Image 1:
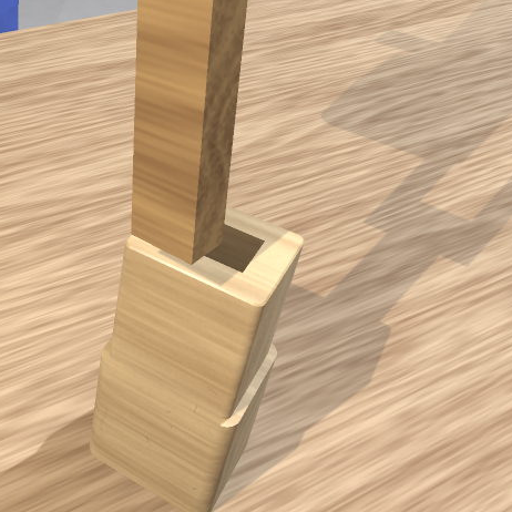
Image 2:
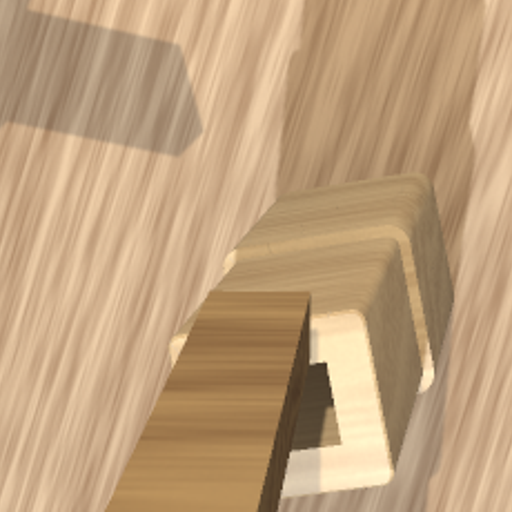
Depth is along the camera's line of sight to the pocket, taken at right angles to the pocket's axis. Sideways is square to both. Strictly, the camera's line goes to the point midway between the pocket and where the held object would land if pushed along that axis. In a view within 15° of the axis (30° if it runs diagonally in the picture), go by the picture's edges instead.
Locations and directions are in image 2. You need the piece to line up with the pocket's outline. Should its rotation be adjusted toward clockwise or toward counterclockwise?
It should be adjusted toward counterclockwise.
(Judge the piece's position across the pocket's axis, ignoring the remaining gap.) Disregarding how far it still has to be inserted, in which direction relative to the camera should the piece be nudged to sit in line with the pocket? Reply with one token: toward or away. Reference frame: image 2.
away
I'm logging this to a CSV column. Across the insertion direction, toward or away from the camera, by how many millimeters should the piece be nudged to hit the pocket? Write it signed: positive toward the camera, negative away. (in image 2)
-14.2
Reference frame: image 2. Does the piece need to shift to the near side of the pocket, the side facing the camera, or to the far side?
far
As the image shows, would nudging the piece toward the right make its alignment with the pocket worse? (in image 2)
No
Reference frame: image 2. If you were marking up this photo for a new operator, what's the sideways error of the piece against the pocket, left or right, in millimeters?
Left, 8.8 mm
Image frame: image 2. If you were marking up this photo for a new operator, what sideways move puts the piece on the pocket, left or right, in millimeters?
Right, 8.8 mm
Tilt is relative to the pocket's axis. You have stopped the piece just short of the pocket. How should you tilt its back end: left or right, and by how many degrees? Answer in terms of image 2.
Left, 7°
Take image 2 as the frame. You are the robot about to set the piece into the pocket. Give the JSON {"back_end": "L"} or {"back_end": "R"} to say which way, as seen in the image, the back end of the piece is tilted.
{"back_end": "R"}
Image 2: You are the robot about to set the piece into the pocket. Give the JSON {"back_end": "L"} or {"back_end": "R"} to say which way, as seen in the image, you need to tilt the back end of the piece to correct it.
{"back_end": "L"}
